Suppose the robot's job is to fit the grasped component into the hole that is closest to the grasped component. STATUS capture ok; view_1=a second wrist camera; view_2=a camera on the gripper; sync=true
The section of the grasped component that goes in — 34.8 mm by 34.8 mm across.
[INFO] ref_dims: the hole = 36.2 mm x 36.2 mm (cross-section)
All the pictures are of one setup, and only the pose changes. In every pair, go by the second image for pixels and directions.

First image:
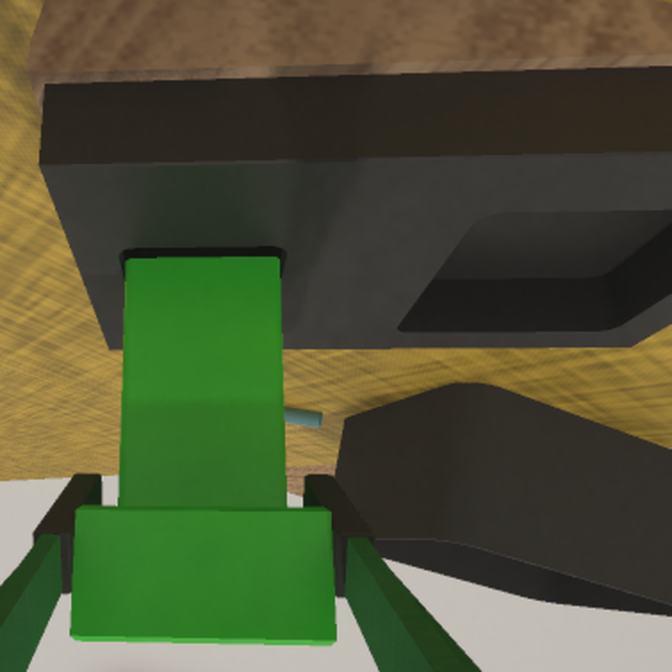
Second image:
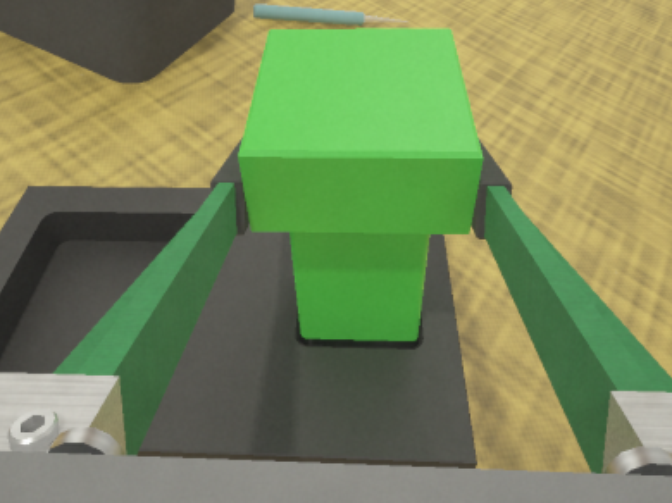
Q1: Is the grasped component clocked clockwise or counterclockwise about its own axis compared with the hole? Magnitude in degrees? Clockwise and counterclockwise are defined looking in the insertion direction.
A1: 0°

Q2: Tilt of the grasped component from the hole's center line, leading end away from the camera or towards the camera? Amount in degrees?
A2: 0°

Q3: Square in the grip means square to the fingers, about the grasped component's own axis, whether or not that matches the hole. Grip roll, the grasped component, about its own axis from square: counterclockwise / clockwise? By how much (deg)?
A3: 0°
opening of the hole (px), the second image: (359, 290)

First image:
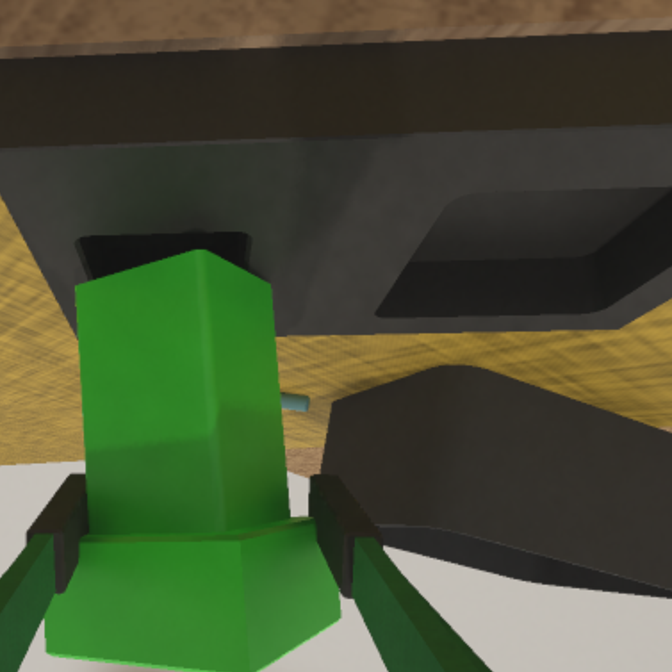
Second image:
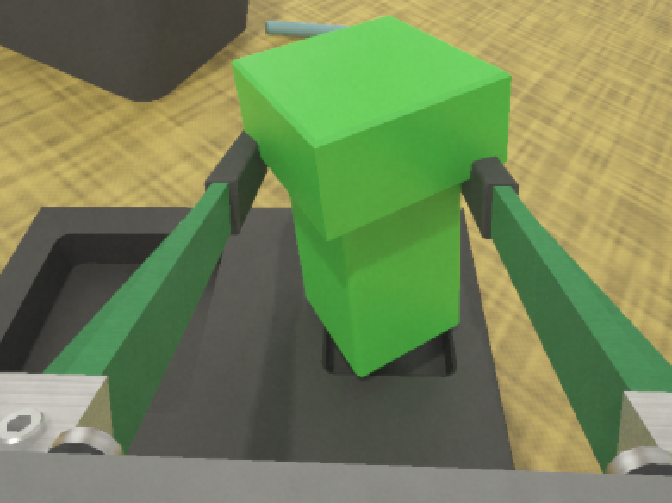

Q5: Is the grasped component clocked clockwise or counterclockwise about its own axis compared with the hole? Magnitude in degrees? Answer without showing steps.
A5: counterclockwise, 31°

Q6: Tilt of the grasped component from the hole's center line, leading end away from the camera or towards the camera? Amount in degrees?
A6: towards, 7°

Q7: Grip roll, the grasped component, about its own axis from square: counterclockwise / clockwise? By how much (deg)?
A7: counterclockwise, 30°
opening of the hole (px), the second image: (386, 314)

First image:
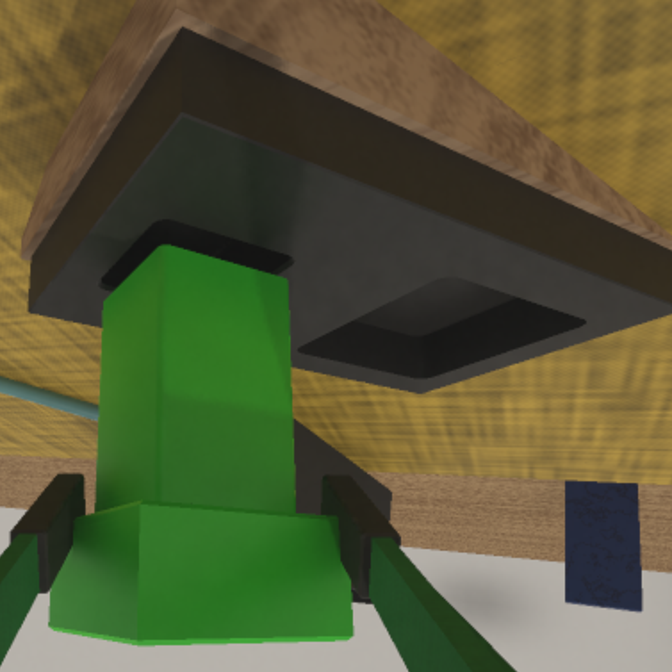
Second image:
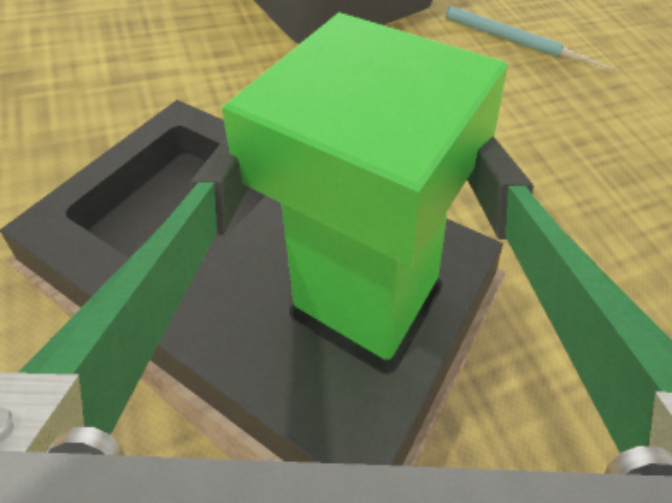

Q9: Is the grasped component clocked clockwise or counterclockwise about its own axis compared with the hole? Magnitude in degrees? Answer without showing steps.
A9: 0°

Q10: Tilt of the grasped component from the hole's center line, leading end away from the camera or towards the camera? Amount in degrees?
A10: 0°

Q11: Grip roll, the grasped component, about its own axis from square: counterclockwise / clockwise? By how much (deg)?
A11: clockwise, 31°
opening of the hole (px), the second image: (367, 297)
